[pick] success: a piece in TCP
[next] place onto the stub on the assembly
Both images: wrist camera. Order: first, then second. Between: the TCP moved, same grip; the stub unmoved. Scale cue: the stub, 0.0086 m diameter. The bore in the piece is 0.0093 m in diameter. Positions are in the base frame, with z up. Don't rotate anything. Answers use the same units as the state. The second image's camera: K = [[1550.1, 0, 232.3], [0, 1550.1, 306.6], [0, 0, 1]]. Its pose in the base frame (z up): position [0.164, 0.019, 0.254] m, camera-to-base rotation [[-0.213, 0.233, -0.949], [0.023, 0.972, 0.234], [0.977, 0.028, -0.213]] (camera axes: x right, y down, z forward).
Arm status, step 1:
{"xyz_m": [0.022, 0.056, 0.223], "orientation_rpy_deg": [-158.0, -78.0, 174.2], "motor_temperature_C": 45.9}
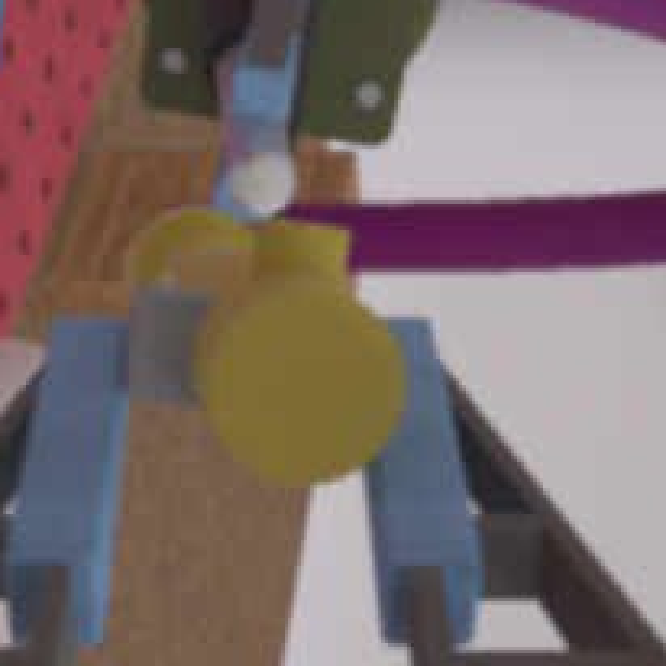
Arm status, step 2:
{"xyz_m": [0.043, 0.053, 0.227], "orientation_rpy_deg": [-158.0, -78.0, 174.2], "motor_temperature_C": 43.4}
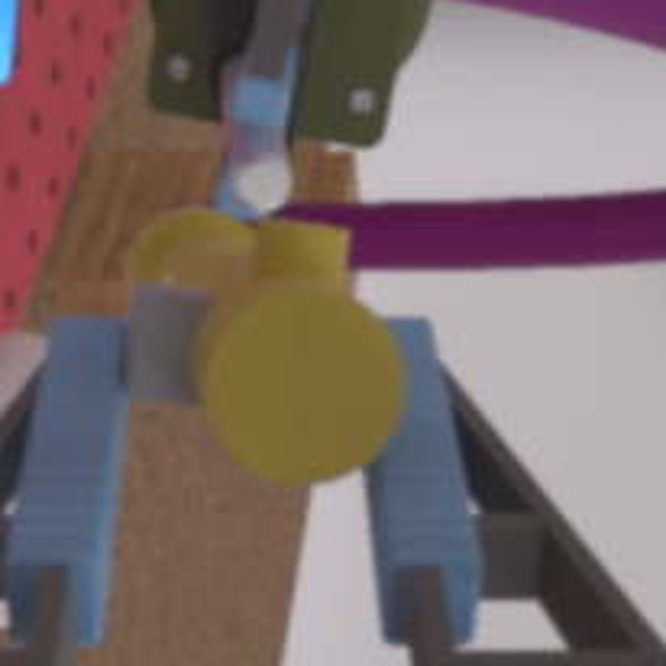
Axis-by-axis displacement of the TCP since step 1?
[0.021, -0.003, 0.004]

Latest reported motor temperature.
43.4 C
